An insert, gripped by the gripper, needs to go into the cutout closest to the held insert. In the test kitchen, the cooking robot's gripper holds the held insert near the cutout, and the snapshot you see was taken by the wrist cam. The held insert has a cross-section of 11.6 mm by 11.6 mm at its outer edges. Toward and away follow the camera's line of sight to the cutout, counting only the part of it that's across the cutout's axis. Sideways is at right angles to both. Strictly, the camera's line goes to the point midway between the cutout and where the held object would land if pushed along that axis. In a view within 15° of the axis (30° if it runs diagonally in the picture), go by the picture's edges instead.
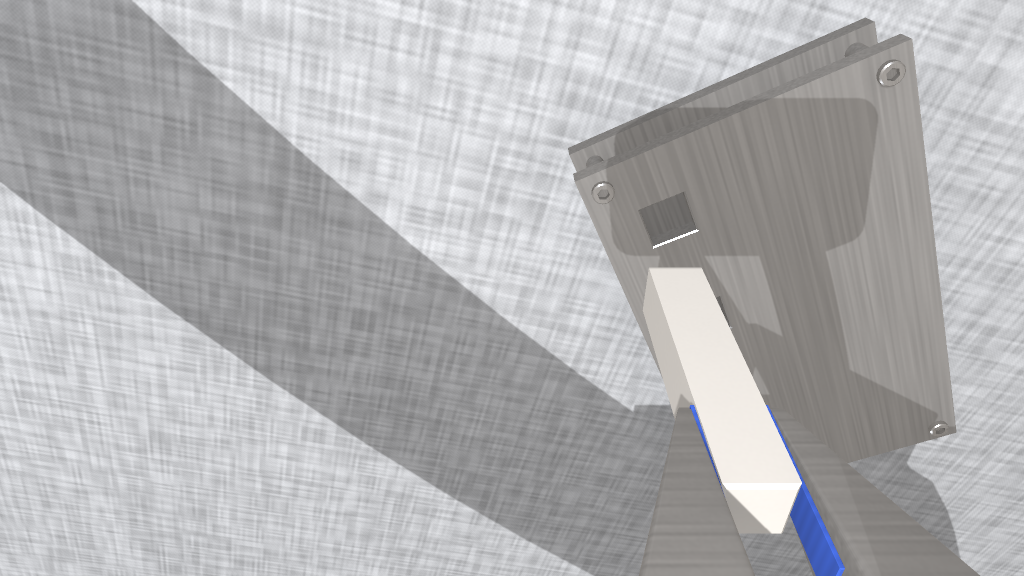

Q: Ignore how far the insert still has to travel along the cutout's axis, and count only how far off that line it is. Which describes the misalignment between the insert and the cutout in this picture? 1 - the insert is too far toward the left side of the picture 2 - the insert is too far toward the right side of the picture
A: 1

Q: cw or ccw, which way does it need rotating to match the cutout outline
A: ccw
